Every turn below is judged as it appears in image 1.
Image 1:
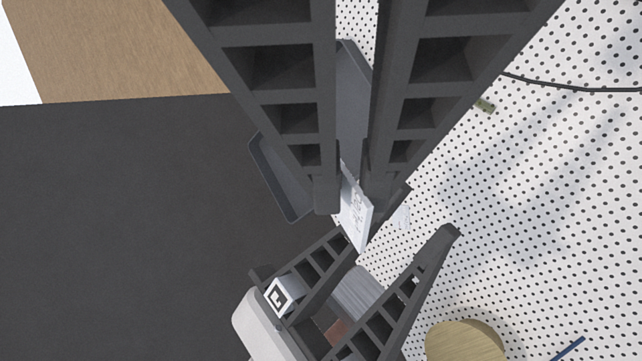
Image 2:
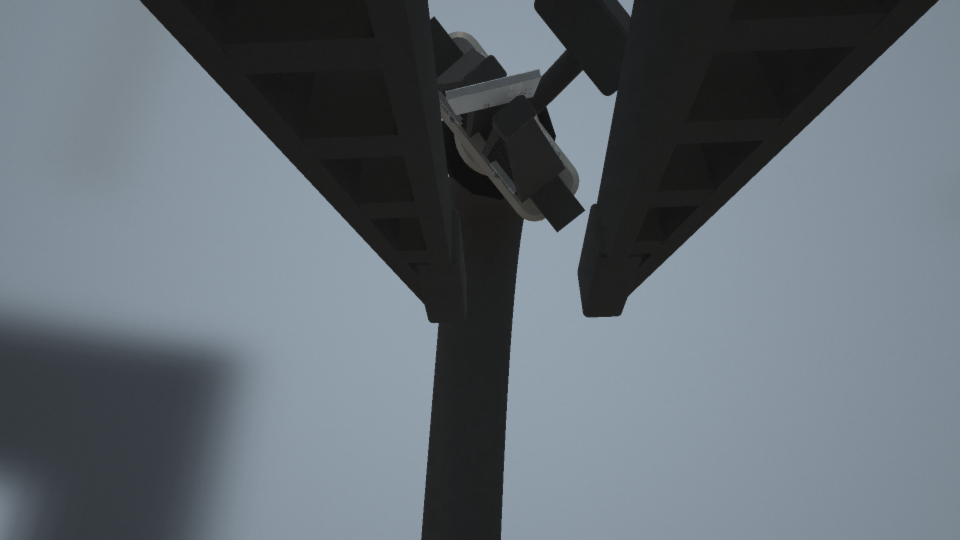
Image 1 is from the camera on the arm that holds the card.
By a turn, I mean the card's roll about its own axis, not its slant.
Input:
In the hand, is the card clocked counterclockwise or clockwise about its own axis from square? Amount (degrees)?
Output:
26° counterclockwise
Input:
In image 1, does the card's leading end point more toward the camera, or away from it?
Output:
Away
